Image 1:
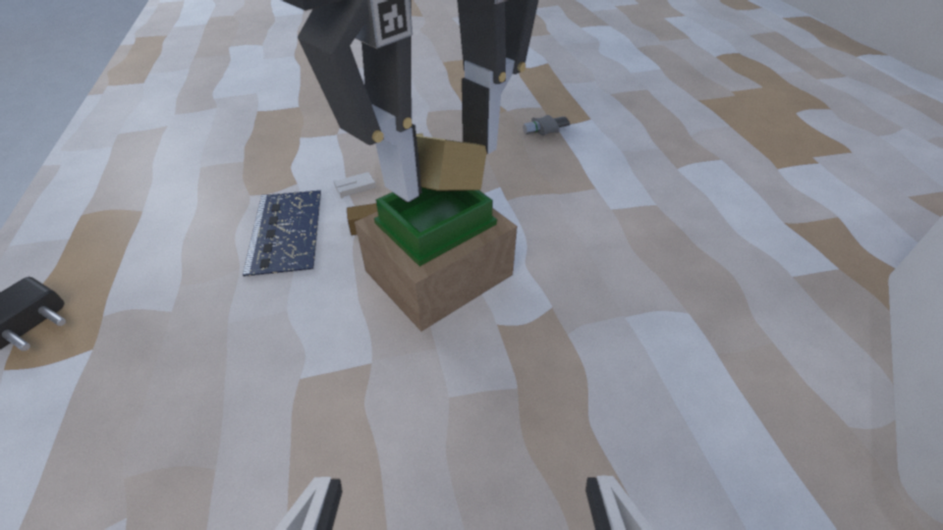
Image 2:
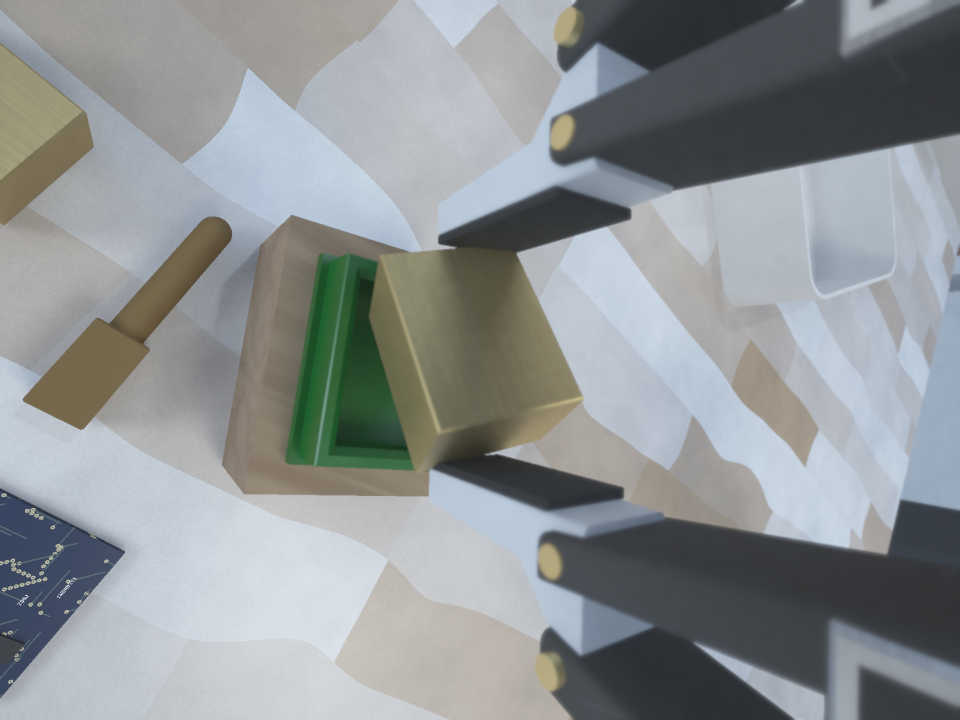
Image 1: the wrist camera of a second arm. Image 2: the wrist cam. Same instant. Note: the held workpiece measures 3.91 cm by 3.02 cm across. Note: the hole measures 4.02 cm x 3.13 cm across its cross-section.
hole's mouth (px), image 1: [434, 199]
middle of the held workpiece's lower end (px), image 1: [437, 185]
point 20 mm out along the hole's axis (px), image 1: [432, 168]
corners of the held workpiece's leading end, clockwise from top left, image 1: [391, 180], [436, 181], [479, 190], [438, 190]
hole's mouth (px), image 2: [411, 370]
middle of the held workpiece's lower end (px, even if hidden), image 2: [452, 378]
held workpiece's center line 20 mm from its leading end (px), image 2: [476, 333]
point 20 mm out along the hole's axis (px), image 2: [452, 372]
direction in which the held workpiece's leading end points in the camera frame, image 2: [-0.27, 0.48, 0.84]
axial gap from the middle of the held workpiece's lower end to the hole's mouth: 12.4 mm
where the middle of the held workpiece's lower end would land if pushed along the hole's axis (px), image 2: [427, 377]
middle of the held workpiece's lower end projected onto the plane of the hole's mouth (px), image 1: [438, 204]

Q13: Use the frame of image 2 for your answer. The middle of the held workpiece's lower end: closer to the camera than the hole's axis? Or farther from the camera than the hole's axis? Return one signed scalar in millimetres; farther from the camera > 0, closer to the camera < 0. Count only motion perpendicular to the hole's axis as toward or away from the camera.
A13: 4.8

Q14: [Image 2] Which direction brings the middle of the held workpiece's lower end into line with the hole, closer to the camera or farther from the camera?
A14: closer

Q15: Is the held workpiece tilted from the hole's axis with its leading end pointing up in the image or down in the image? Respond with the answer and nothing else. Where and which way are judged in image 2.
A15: down

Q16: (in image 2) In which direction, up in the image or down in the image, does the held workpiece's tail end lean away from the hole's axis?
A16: up

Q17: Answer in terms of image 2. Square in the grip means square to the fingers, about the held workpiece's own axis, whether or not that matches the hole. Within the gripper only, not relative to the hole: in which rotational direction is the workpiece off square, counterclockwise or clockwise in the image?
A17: Counterclockwise

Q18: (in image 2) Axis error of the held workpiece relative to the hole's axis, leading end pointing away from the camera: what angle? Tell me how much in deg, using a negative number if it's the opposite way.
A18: 17

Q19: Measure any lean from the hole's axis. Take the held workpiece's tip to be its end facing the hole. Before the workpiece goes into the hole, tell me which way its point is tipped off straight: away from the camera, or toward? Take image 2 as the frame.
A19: Away

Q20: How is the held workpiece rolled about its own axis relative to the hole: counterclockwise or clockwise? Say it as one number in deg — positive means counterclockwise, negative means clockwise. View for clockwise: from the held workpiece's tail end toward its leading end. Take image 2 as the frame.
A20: 16

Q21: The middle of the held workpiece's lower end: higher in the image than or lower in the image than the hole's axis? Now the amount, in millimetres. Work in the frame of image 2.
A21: lower, 1.4 mm

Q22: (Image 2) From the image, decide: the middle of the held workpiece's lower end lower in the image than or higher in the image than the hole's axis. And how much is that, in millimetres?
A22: lower, 1.4 mm

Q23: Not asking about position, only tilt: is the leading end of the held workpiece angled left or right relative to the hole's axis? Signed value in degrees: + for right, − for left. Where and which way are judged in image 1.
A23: -11

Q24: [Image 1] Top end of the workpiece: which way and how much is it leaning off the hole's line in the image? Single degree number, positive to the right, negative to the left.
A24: 11°

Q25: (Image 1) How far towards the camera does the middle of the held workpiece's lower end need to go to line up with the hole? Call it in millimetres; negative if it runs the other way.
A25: -4.6

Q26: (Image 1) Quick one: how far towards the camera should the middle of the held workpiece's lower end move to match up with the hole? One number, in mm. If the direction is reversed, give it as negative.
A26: -4.6

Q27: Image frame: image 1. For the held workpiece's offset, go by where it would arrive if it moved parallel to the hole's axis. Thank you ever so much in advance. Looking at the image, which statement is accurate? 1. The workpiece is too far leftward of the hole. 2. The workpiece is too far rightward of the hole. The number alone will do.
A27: 2
